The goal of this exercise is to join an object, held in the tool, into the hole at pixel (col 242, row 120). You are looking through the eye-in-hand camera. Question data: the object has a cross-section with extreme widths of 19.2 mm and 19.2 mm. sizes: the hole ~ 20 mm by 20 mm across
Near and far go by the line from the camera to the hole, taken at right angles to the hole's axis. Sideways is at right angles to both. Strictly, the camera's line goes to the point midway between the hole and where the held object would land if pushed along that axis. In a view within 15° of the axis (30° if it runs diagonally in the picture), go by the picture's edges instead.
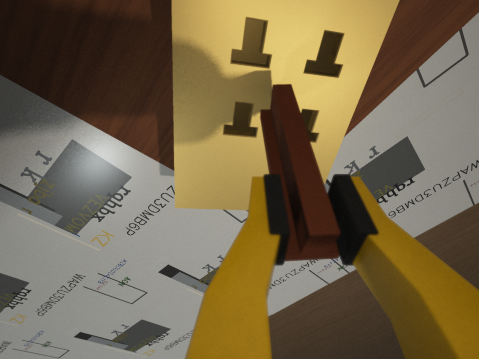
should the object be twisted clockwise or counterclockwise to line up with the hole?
clockwise

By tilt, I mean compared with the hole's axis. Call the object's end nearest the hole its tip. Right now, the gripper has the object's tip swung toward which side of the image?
Right

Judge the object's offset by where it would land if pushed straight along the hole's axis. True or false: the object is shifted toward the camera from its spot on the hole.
True

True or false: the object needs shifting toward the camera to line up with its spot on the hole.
False

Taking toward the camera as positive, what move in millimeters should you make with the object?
-5.6 mm

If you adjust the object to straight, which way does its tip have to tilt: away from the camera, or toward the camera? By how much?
Away from the camera, 13 degrees

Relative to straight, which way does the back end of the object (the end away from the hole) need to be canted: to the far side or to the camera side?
Camera side

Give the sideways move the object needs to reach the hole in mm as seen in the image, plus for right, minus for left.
-22.7 mm

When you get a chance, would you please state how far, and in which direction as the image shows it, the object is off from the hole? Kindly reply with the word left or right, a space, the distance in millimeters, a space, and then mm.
right 22.7 mm
